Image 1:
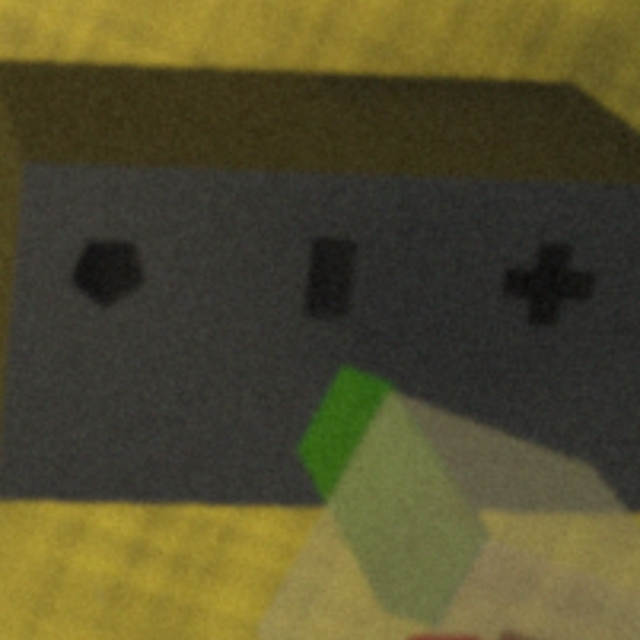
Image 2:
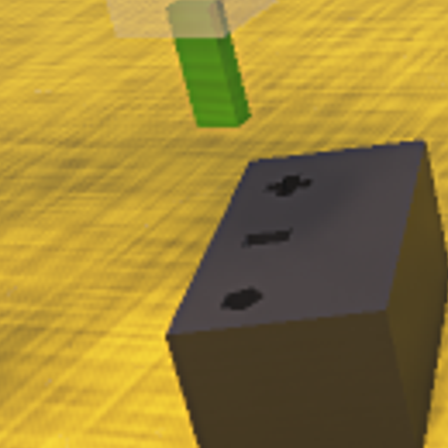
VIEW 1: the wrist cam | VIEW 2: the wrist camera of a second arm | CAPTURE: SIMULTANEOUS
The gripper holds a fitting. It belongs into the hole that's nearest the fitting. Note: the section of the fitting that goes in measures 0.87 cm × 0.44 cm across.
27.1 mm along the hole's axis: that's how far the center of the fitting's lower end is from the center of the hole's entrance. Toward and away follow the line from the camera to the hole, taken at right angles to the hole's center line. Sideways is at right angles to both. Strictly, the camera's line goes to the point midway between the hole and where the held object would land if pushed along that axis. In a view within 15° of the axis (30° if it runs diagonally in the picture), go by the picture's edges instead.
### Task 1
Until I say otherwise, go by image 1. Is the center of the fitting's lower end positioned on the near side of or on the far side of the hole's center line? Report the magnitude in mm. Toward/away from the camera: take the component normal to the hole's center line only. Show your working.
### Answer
Image 1: tip at (341,413), hole at (330,278)
Image 2: tip at (224,122), hole at (267,238)
Let g be the gap along the axis, d the offset away from image 1's camera, and s the offset to the right in image 1
s ≈ -5.8 mm
In image 1 it looks 10.0 mm out along the axis: 0.51 g + 0.86 d + 0.03 s = 10.0
In image 2 it looks 21.6 mm out along the axis: 0.9 g + 0.14 d + 0.4 s = 21.6
Solving: g = 27.3 mm, d = -4.3 mm
Final answer: near side, 4.3 mm
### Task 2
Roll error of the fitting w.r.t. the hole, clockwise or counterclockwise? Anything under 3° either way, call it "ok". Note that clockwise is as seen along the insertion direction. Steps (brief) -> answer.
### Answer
Across its tip, its midline runs from (320,453) to (364,373)
Matched to the hole, that would run from (335,456) to (348,370)
So it's rolled about 20° clockwise
Final answer: clockwise
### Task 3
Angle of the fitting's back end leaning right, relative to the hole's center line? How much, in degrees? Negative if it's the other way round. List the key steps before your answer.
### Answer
Tip at (341,413)
20 mm back along its center line: (424,553)
If it were straight, that would be at (424,553)
The difference has a component of 0.0 px right
At about 13.6 px/mm, that's 0.0 / 13.6 = 0.0 mm
Its back end leans asin(0.0 / 20) = 0° that way
Final answer: 0
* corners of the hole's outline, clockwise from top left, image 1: (313,237), (358,238), (346,318), (302,317)
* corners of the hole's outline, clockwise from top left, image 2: (246,235), (292,229), (287,241), (241,246)
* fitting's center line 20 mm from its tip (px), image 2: (196,15)
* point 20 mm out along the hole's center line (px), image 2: (242,142)
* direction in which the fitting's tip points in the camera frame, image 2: [0.14, 0.90, 0.42]
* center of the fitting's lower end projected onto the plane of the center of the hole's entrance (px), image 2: (258,256)
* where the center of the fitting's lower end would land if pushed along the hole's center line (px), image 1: (259,275)
